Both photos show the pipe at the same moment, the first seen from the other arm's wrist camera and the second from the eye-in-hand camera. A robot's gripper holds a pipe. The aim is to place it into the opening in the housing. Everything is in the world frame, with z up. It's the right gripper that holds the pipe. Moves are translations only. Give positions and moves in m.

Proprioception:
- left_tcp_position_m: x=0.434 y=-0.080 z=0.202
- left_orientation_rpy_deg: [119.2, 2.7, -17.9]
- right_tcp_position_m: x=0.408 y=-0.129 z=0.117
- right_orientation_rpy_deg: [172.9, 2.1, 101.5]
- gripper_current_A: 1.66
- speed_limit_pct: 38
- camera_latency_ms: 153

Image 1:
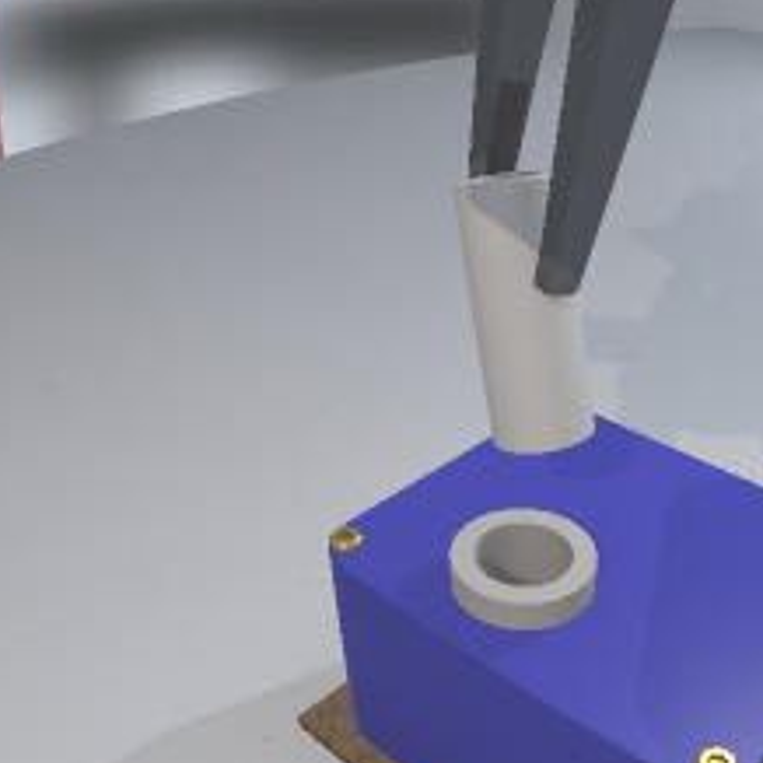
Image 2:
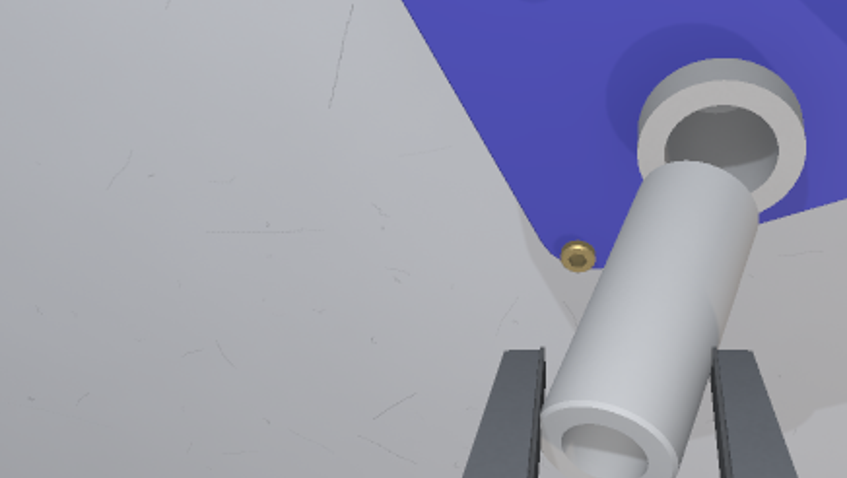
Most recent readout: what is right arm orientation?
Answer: [172.9, 2.1, 101.5]
